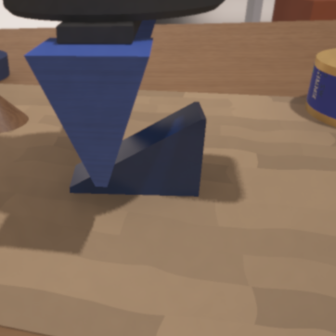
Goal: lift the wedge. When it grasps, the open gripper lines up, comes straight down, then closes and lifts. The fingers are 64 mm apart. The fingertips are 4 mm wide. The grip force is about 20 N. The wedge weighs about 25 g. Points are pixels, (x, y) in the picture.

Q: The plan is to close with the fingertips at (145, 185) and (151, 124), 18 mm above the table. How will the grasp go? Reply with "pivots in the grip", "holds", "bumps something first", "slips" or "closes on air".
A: holds
